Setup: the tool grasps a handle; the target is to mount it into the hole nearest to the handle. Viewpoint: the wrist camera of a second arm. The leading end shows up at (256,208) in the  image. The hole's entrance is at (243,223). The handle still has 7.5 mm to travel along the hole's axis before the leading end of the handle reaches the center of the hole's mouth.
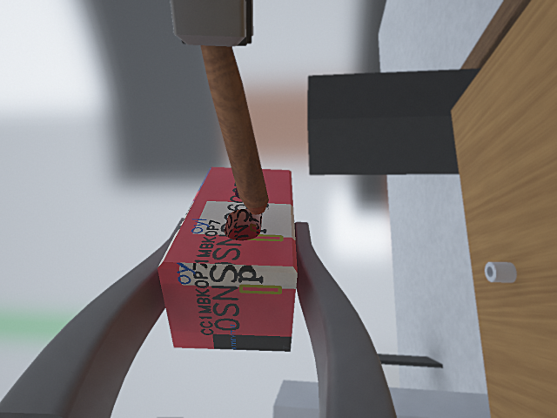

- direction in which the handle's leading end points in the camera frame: [0.18, 0.87, 0.46]
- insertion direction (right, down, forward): [-0.04, 0.87, 0.50]
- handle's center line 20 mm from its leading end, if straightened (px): (255,150)
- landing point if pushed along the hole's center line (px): (256,227)
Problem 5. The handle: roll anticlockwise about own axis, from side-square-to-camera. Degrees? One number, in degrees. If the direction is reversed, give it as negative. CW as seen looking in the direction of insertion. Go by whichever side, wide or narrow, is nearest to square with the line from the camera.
11
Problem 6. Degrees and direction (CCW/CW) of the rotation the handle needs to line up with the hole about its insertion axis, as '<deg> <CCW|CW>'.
22 CW
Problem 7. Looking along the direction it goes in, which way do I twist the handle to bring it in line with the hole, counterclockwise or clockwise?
Twist it 22° clockwise.
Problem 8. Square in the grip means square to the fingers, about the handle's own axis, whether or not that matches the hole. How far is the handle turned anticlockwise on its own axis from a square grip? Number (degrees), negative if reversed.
22
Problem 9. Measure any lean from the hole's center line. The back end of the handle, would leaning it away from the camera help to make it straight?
No
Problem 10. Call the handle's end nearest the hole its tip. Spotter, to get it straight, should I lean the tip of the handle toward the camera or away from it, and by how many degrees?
Away from the camera, 3°
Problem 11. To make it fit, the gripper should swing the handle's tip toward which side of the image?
Left
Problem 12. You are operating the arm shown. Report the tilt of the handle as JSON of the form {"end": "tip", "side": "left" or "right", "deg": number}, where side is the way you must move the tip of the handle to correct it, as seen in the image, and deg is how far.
{"end": "tip", "side": "left", "deg": 12}
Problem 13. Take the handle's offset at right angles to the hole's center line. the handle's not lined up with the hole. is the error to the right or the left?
to the right
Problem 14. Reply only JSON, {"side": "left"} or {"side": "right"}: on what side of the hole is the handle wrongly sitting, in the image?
{"side": "right"}
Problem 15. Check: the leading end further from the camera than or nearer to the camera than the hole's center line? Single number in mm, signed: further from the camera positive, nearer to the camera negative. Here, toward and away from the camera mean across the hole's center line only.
-2.6
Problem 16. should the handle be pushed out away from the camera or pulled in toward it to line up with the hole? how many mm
pushed out away from the camera, 2.6 mm
